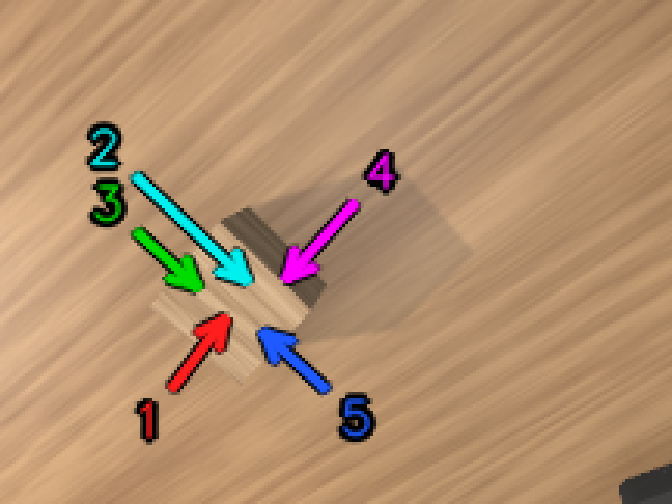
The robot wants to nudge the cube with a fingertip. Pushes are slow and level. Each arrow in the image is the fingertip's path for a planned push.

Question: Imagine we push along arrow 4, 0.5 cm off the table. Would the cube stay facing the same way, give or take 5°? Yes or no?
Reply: No
